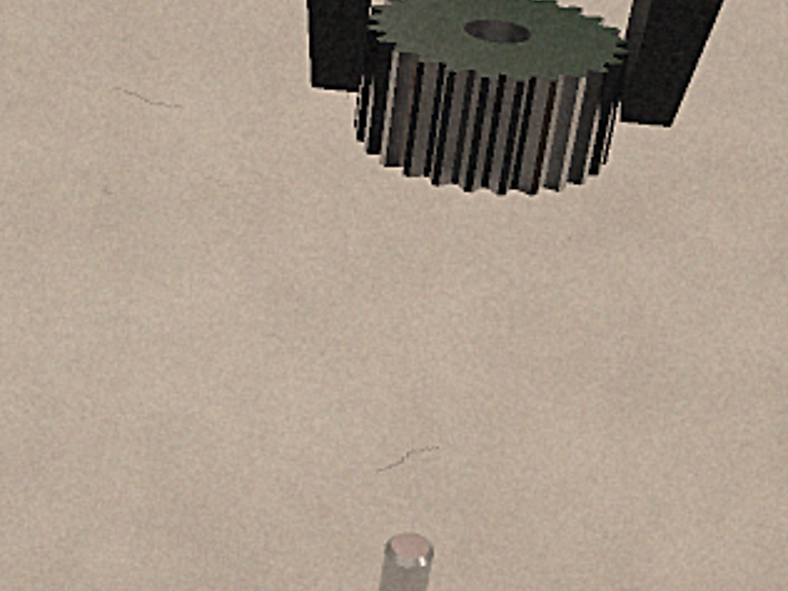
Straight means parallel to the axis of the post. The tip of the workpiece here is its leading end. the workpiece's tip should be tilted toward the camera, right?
no

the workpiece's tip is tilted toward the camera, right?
yes

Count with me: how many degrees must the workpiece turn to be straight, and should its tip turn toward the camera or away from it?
10 degrees, away from the camera.
